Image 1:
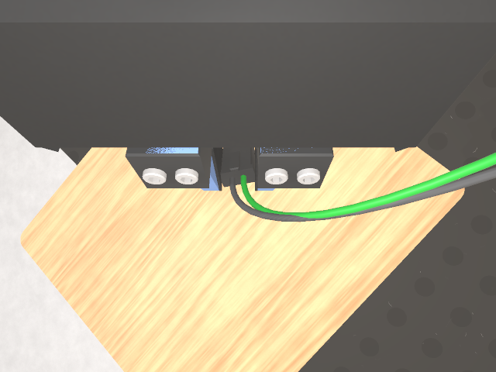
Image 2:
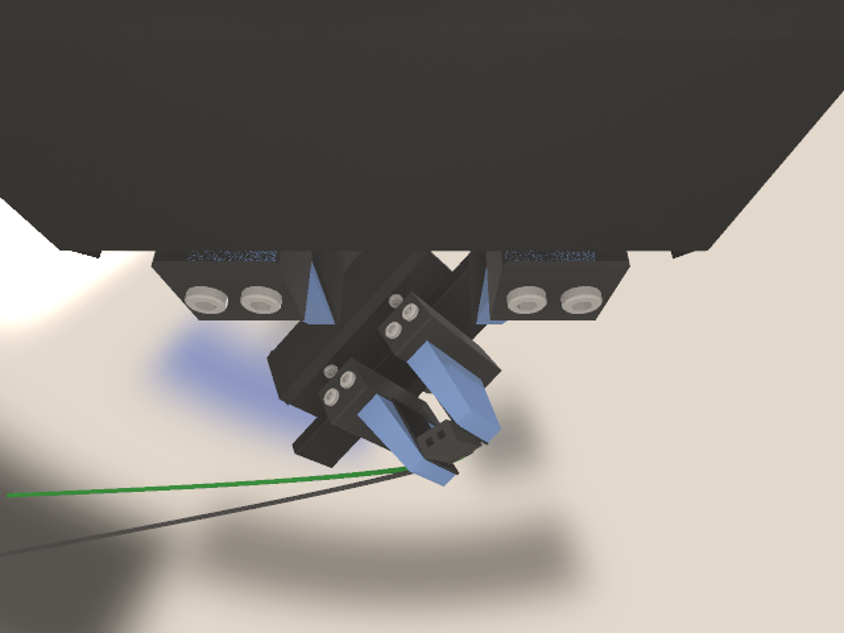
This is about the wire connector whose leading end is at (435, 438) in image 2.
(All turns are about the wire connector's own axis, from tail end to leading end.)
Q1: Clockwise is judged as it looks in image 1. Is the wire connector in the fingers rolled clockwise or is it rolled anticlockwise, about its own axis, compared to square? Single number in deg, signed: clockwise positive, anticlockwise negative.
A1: -14
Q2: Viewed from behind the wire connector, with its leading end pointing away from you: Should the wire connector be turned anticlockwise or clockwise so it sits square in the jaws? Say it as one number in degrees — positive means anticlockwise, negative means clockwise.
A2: -14
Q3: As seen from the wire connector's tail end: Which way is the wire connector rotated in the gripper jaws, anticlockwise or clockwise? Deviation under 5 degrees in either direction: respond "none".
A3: anticlockwise
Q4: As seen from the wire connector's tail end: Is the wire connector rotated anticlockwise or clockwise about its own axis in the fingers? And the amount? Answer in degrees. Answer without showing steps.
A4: 14 degrees anticlockwise
